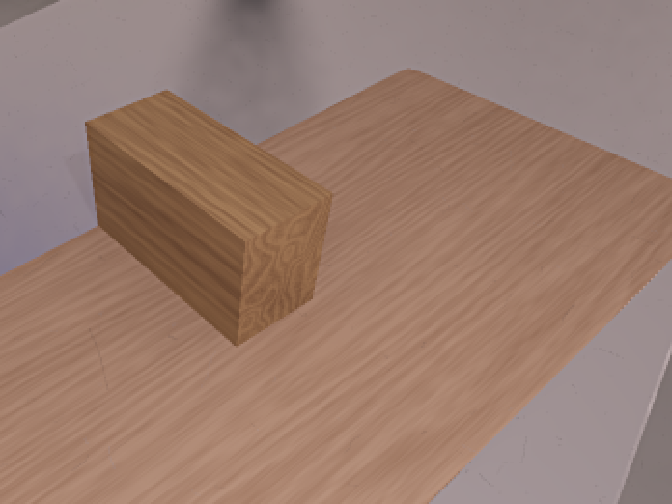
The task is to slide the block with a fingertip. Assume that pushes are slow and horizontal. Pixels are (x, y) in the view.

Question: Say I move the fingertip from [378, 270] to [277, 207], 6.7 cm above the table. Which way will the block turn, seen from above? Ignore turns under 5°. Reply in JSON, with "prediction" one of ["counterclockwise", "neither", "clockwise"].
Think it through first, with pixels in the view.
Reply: In the view, it goes mostly left.
The center of mass is at [199, 211]. Projected to the push's height, it's at [200, 164].
The push's line passes through the center of mass.
Pushing left, through the center of mass, slides it with almost no turn.
Answer: {"prediction": "neither"}
